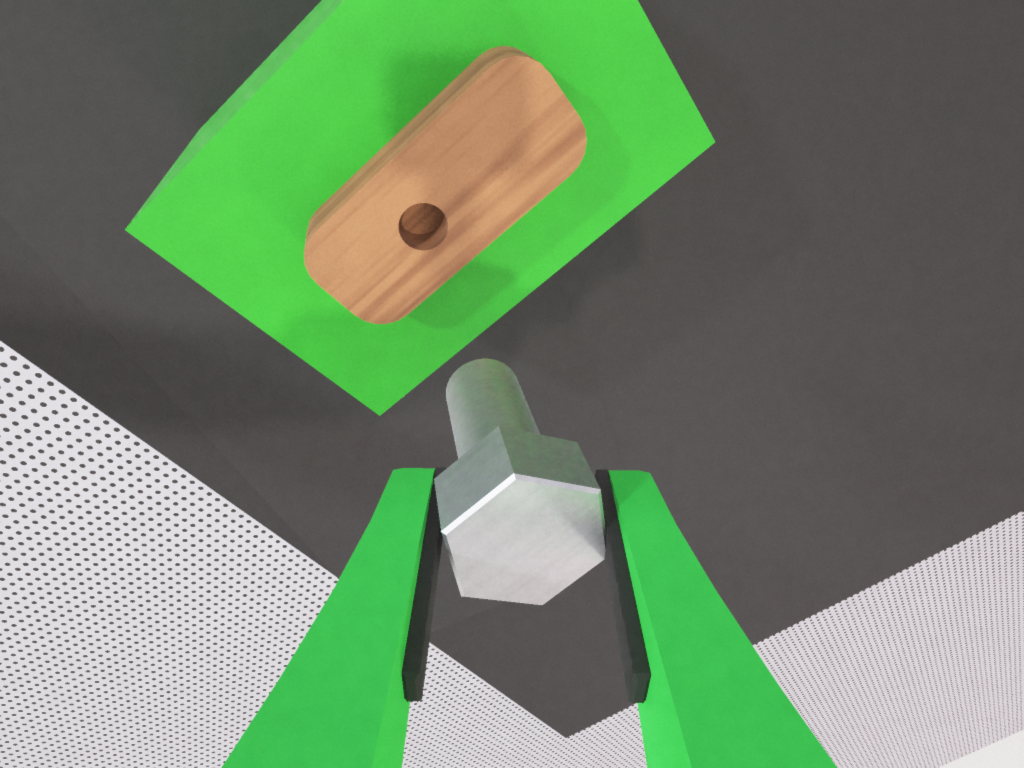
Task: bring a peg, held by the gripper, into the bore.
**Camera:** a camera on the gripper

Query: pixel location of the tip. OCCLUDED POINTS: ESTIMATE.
(481, 386)
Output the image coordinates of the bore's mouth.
(423, 227)
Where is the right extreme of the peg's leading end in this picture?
(505, 379)
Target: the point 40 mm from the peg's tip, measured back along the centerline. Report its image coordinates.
(523, 524)
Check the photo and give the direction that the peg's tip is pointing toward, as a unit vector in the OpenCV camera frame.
[-0.19, -0.48, 0.86]
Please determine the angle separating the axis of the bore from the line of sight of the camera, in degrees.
22.0°
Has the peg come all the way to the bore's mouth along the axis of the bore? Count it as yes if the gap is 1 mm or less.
No
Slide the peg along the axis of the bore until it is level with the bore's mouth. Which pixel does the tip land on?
(435, 228)
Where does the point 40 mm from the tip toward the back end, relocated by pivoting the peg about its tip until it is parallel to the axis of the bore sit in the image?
(527, 547)
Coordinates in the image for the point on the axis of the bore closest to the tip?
(463, 386)
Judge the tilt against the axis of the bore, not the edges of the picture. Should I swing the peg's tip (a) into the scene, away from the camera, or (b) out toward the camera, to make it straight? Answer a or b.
b
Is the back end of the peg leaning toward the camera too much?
Yes
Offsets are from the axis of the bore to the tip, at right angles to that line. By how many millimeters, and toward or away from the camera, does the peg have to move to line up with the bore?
1 mm toward the camera.
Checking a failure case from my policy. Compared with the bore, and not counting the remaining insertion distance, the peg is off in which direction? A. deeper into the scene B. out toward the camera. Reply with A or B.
A
